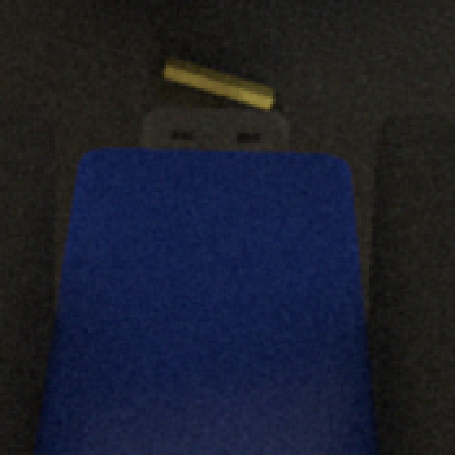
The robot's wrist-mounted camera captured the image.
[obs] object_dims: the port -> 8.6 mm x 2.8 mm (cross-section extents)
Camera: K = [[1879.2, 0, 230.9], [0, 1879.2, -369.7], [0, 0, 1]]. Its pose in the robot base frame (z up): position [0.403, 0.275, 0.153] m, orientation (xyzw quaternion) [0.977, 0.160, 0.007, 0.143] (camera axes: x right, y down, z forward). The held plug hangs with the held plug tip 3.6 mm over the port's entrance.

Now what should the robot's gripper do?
Roll the held plug 17° clockwise, as seen from its tail end. Then push it straight in.
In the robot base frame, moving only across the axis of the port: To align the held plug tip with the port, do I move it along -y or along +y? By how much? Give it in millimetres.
0 mm
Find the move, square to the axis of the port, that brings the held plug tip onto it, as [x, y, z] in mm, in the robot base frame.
[0.0, -0.1, 0.0]
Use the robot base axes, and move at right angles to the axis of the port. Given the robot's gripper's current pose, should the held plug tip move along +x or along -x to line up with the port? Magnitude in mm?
0 mm
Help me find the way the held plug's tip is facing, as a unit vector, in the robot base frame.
[-0.02, -0.03, -1.00]
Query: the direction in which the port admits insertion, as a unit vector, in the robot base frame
[0.00, 0.00, -1.00]
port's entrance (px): (217, 94)
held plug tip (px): (215, 126)
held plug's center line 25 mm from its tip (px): (208, 416)
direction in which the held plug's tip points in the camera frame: [0.01, -0.26, 0.96]
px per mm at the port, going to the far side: 15.0
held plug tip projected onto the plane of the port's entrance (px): (218, 93)
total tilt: 2°
